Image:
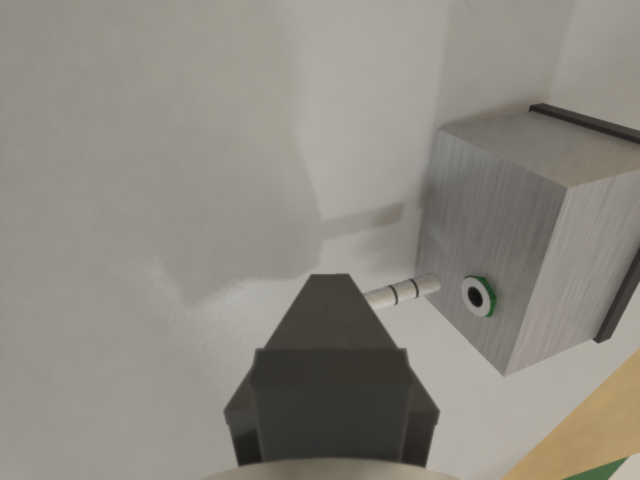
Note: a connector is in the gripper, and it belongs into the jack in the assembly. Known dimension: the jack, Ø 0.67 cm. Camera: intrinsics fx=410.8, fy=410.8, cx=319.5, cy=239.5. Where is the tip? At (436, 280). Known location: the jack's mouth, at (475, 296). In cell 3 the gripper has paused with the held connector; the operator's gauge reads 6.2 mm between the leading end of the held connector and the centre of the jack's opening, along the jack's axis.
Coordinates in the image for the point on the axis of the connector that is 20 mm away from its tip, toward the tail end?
(382, 298)

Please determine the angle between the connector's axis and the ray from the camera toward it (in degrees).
57.7 degrees

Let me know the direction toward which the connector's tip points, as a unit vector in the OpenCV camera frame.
[0.92, -0.23, 0.32]

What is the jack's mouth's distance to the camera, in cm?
13.6 cm

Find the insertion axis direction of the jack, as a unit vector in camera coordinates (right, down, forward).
[0.92, -0.23, 0.32]

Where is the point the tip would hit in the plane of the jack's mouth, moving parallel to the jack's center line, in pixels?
(452, 275)

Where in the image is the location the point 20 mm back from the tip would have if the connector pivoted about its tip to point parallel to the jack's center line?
(382, 298)

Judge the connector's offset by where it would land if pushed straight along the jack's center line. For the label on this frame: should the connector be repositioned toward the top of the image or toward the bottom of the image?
Bottom

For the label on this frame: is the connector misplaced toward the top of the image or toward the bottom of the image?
Top

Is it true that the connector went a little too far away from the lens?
Yes

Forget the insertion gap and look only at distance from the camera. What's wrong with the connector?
Too far from the camera.

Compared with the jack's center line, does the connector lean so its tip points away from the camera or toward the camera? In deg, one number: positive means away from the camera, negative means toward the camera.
0.0

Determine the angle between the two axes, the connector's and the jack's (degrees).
0.0 degrees
